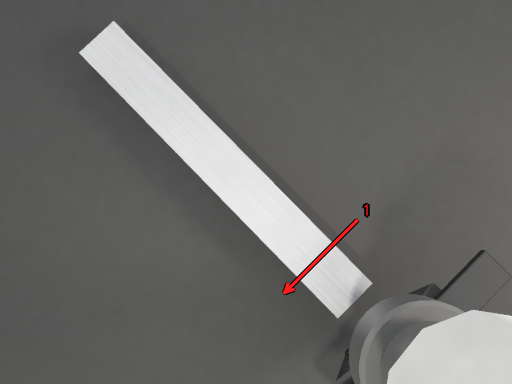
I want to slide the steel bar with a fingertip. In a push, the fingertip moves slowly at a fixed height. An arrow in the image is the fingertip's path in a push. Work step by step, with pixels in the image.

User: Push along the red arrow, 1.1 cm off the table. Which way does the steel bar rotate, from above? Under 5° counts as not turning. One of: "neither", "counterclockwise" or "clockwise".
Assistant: Center of mass: (223, 168)
Path: (356, 220) to (285, 292)
Looking along the push, its line passes 7.9 cm left of the center of mass.
Pushing on the left turns it clockwise.
Answer: clockwise
